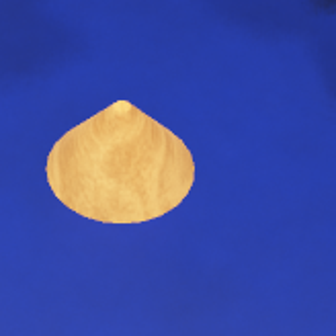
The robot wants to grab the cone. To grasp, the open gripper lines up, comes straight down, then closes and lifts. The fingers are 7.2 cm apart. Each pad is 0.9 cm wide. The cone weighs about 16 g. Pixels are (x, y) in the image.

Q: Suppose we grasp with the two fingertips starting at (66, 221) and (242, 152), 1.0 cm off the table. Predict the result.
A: A finger catches its edge, and pushes it aside.
